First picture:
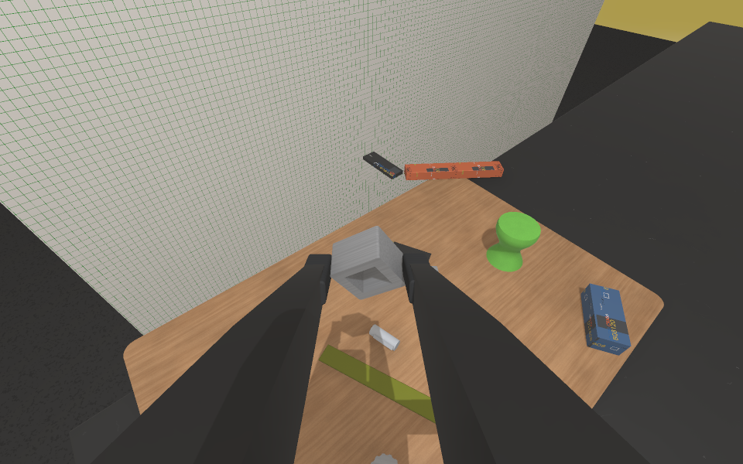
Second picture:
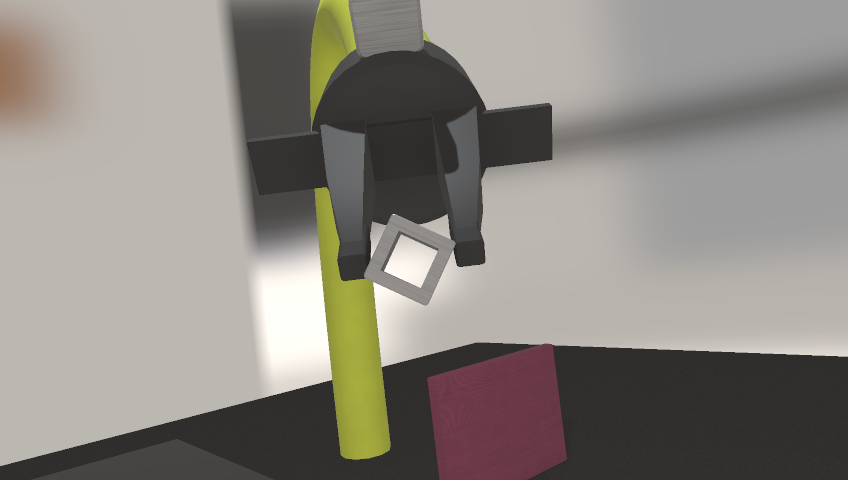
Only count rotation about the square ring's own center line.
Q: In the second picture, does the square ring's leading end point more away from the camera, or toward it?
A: Toward
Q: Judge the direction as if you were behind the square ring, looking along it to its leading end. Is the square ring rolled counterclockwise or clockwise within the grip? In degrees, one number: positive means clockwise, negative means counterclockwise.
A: -31.5
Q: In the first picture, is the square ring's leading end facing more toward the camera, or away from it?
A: Away
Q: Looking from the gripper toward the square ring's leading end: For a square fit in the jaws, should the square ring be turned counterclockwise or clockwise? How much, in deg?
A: 31.5° clockwise
